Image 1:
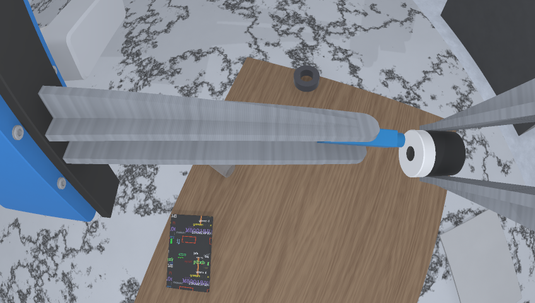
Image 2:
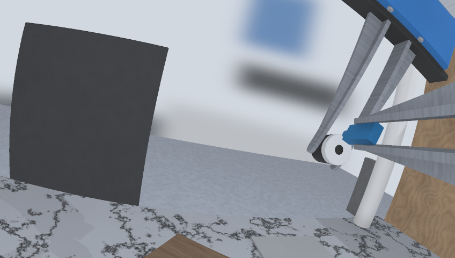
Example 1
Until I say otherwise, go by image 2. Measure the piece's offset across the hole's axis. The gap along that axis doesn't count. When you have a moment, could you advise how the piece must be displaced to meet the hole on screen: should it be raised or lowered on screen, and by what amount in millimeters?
Lowered, 9.0 mm
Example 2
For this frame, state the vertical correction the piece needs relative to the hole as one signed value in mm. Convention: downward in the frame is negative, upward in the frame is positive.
-9.0 mm
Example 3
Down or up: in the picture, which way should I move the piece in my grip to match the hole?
down
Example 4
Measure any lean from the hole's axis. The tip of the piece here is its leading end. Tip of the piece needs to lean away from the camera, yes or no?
No
